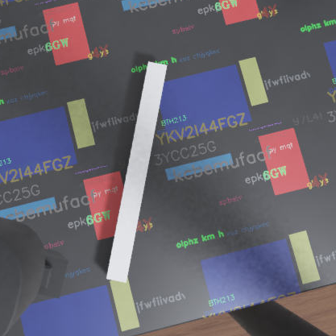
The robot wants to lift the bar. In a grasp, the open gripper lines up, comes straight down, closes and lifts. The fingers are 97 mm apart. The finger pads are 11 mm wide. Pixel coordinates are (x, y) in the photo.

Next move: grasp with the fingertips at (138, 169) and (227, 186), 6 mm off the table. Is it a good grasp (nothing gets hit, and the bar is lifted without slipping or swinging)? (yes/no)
no
